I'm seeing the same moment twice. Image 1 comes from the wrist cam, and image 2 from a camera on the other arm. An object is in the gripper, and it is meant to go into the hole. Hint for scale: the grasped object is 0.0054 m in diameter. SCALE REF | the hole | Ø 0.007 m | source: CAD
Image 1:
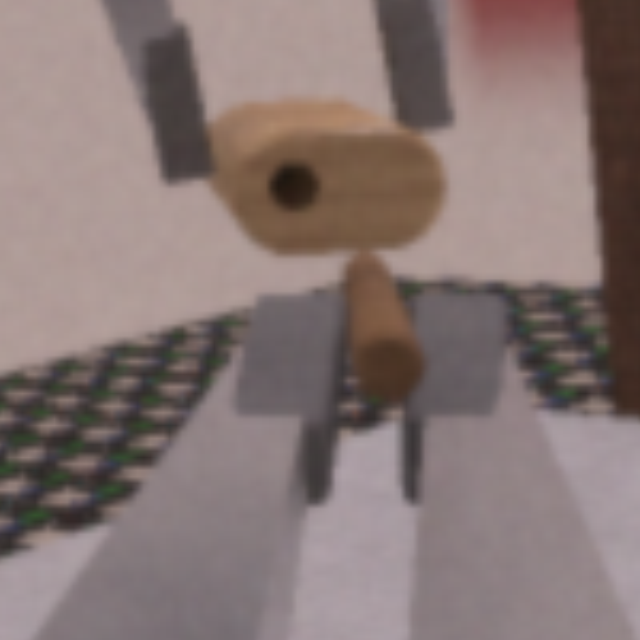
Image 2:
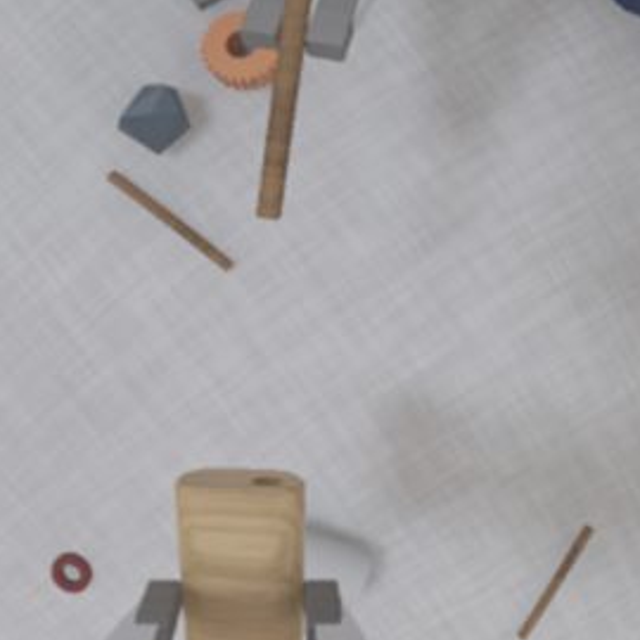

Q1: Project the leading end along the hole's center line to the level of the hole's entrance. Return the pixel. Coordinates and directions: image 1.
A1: (295, 210)
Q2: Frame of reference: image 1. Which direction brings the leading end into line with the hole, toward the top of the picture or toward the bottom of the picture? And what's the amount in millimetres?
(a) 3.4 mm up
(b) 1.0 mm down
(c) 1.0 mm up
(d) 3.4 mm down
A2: a
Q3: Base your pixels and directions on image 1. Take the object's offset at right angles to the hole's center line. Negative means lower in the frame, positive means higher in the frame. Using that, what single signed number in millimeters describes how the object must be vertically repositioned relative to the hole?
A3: +3.4 mm
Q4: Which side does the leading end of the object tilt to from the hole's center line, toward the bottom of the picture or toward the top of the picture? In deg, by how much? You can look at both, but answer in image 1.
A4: 4° down
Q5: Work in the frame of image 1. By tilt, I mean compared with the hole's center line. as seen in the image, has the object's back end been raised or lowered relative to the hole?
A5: it's been raised.
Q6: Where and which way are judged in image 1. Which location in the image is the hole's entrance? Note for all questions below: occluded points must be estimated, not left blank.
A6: (294, 186)
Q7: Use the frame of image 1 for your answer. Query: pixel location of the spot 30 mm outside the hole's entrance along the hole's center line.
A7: (326, 214)
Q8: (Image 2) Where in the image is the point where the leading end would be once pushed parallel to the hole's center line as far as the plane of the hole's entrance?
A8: (269, 476)
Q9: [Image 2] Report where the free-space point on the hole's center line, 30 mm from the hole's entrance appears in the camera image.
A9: (266, 348)
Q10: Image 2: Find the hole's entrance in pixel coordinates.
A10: (267, 481)
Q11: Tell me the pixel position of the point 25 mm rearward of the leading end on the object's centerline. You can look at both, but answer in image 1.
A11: (372, 303)
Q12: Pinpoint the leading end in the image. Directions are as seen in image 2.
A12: (268, 219)
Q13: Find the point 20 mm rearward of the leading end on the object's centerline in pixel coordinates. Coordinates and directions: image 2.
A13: (280, 128)
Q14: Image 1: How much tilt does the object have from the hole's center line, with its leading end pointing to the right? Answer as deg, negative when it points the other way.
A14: 8
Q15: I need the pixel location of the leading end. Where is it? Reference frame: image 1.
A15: (365, 277)
